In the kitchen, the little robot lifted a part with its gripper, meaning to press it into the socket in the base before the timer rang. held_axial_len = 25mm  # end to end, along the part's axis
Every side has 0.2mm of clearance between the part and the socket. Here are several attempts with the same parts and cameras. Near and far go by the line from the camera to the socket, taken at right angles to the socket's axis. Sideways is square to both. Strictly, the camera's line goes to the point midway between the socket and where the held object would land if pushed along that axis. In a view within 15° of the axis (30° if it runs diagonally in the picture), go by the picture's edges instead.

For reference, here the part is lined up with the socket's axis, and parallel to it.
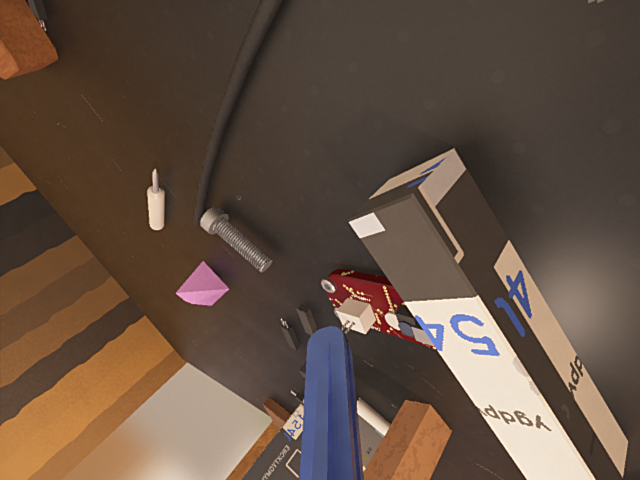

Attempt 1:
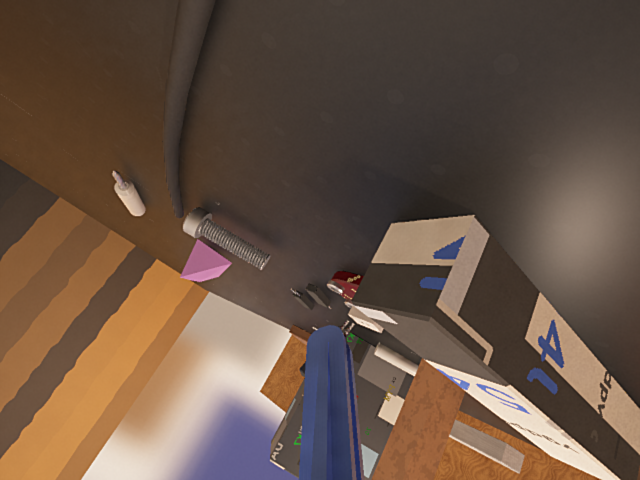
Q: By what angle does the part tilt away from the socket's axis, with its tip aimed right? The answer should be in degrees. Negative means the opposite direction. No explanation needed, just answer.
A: 10
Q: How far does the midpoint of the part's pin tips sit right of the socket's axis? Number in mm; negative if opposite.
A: -4.7
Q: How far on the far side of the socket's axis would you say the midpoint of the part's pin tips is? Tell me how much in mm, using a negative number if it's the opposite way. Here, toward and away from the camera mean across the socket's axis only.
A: 3.0

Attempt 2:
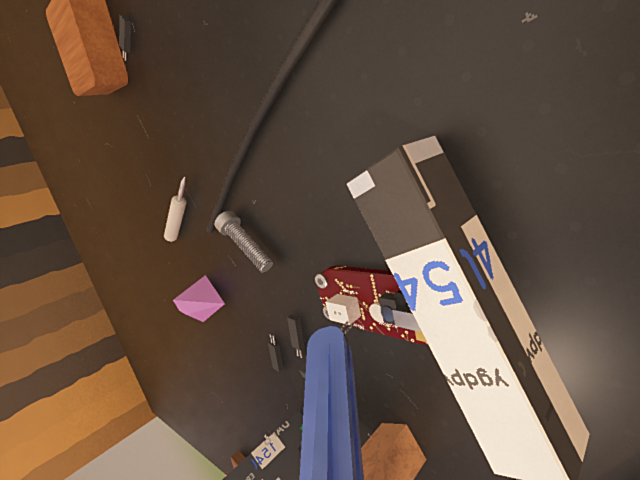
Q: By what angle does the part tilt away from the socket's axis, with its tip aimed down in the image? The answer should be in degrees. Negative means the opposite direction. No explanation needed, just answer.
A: -12
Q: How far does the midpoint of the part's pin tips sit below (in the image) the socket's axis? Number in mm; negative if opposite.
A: 5.7
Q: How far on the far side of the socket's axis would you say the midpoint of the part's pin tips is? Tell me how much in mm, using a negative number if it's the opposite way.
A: -7.7

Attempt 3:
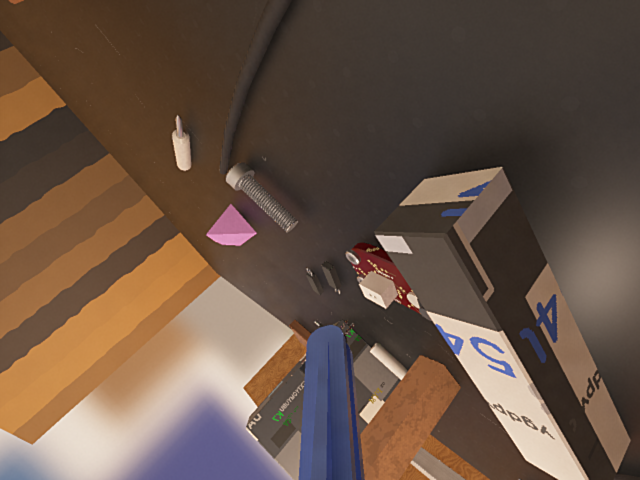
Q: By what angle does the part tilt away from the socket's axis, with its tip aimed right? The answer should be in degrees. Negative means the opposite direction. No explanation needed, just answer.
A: -2
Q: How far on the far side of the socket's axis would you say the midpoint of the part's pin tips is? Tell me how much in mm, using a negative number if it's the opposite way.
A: 1.9

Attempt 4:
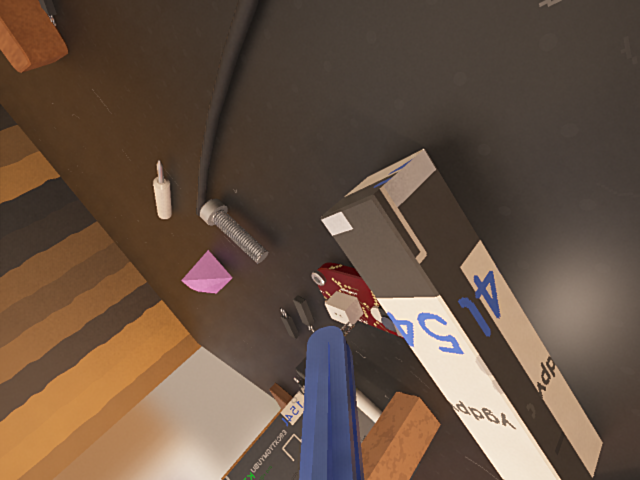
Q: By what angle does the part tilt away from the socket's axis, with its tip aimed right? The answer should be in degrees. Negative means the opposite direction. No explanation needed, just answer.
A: 2
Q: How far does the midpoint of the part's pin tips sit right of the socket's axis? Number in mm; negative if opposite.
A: 5.7
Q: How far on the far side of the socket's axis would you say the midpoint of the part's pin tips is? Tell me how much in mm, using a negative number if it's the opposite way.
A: -3.3

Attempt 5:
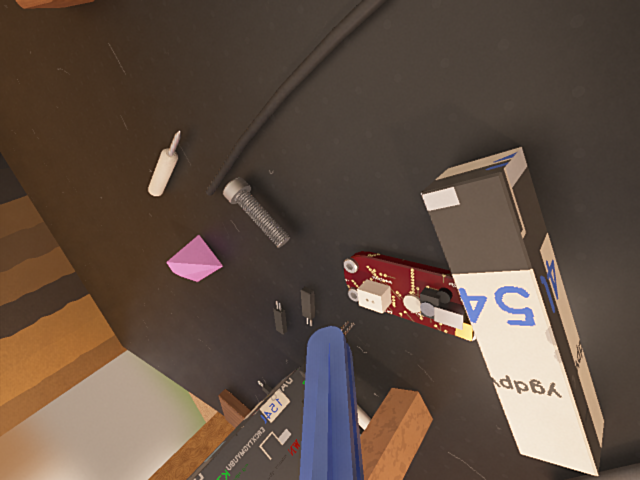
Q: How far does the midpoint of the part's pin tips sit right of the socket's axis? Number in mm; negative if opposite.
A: 0.1
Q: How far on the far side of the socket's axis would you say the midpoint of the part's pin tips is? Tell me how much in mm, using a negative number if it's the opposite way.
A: 0.0

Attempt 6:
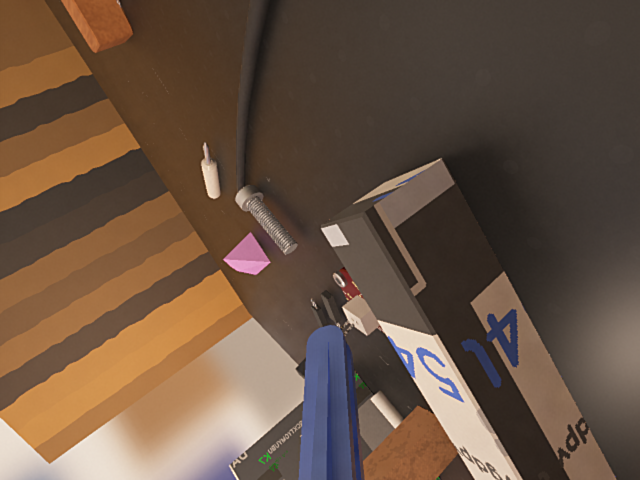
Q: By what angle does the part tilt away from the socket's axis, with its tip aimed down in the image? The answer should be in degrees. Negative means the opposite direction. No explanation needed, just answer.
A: -8
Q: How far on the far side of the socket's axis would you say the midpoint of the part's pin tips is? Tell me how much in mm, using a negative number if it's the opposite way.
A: 3.4

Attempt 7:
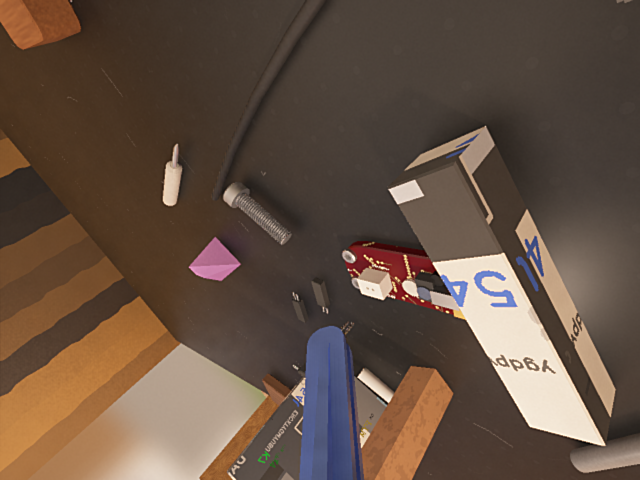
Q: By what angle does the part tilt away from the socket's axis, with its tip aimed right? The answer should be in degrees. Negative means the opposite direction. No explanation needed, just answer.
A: 0
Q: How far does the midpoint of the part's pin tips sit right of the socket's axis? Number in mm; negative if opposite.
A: 2.1
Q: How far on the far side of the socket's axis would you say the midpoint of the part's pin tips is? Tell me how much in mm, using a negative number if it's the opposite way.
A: -1.7
